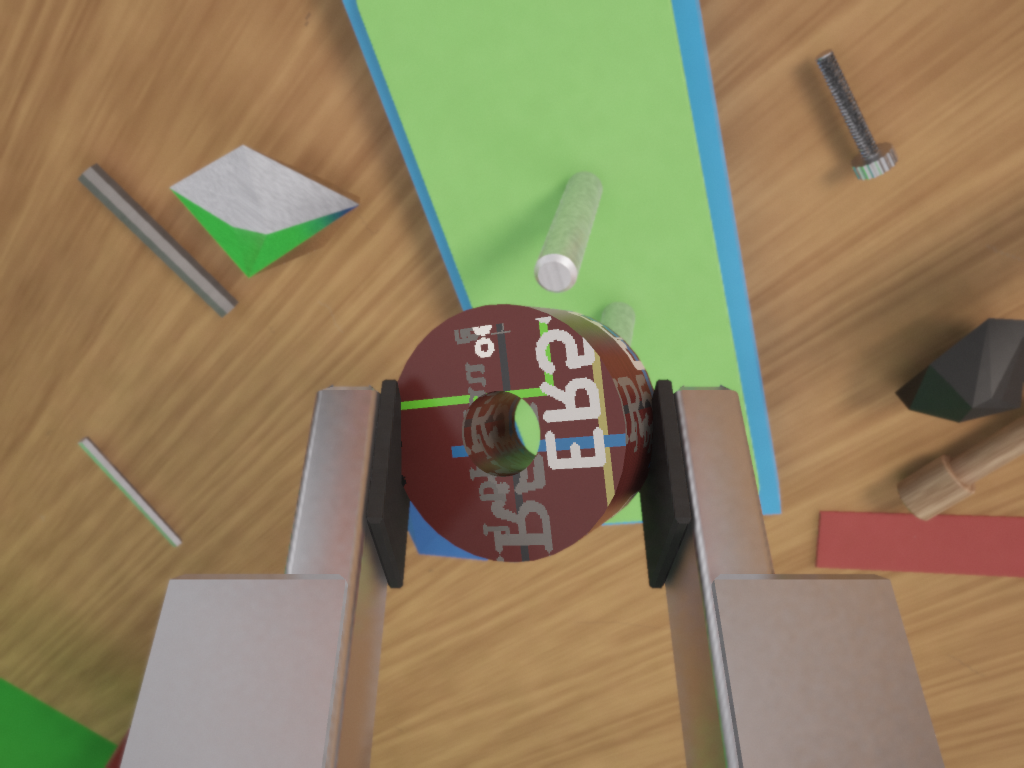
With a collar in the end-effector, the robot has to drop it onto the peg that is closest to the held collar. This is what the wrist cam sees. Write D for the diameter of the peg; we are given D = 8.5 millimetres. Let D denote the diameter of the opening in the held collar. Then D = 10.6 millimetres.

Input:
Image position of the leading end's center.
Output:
[549, 421]
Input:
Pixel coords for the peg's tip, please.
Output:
[554, 276]
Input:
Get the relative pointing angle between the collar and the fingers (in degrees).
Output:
55
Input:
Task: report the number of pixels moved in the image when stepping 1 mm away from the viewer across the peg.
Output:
4.5
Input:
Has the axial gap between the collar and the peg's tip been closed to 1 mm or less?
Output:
No
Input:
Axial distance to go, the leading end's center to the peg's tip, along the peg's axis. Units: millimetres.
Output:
49 mm
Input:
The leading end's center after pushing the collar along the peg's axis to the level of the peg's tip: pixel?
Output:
[592, 260]
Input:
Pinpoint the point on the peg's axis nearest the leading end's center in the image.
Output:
[499, 437]
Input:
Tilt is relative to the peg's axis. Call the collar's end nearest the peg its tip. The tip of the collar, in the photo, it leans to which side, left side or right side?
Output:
right
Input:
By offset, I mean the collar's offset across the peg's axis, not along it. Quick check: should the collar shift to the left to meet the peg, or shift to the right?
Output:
It should shift to the left.
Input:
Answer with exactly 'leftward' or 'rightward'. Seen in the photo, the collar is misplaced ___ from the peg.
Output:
rightward
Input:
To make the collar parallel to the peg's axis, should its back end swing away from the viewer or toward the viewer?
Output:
Away
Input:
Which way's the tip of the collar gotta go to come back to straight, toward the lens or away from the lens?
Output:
Toward
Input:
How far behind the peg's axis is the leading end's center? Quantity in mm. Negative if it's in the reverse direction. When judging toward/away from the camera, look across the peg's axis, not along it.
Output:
-6
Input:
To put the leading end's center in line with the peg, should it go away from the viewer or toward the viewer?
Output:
Away
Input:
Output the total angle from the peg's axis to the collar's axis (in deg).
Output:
34
